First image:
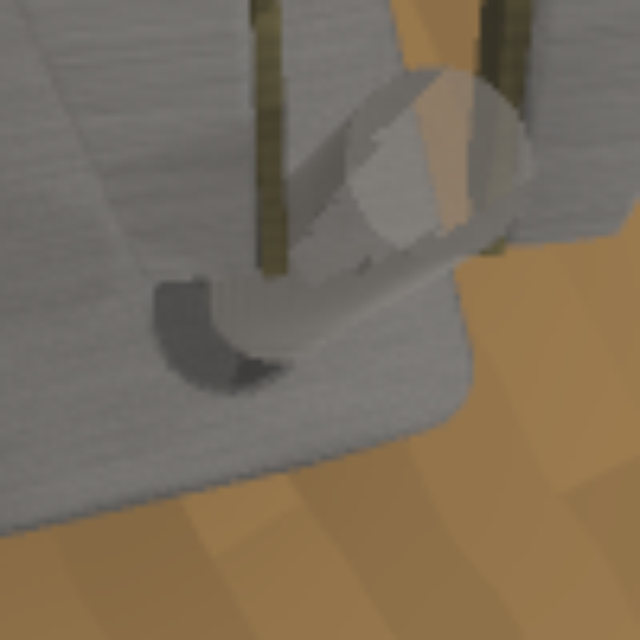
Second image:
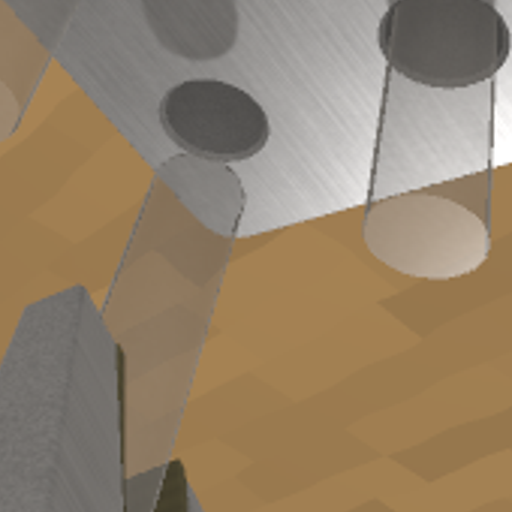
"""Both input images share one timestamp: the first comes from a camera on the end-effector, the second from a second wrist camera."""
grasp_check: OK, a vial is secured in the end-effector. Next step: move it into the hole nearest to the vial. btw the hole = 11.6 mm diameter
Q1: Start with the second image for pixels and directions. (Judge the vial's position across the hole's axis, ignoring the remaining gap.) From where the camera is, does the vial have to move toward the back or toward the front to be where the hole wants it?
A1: front
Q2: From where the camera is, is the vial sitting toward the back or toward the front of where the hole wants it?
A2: back
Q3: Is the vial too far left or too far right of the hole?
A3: right
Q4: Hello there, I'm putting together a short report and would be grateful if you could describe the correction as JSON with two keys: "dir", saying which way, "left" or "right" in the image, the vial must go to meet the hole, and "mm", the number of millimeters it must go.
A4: {"dir": "left", "mm": 0.7}
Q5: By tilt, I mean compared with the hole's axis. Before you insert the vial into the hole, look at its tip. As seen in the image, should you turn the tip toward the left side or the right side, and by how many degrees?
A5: The left side, 1.7 degrees
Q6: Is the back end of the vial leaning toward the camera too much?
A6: Yes
